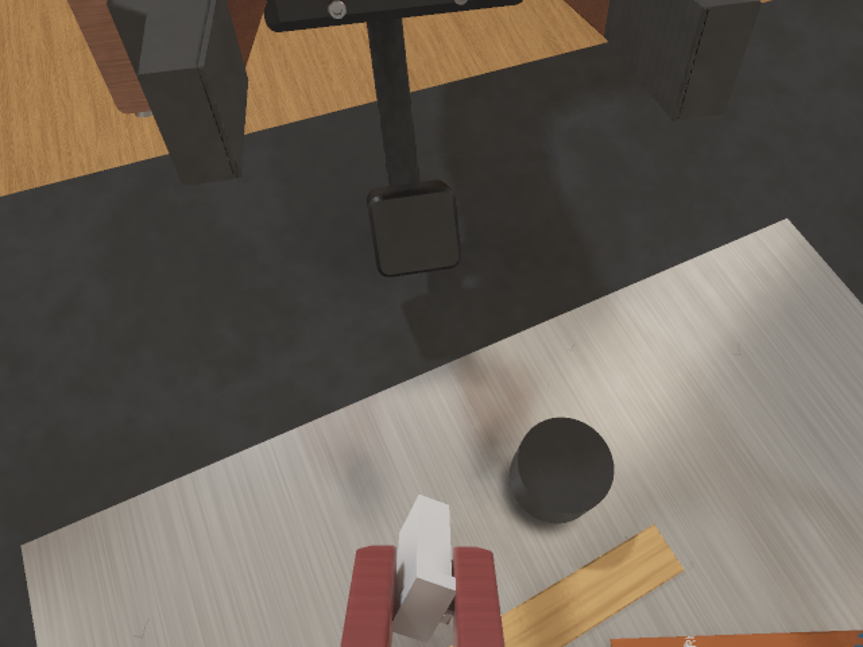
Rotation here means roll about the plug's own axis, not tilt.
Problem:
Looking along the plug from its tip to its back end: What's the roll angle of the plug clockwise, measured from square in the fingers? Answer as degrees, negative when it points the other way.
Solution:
-22

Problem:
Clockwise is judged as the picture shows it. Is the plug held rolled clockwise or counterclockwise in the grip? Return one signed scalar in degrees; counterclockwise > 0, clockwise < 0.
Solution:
-22

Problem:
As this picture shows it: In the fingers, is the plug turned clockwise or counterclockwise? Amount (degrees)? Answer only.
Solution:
Clockwise, 22 deg

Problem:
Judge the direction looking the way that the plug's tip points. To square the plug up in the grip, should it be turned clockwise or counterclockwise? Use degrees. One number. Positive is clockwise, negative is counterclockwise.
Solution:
-22
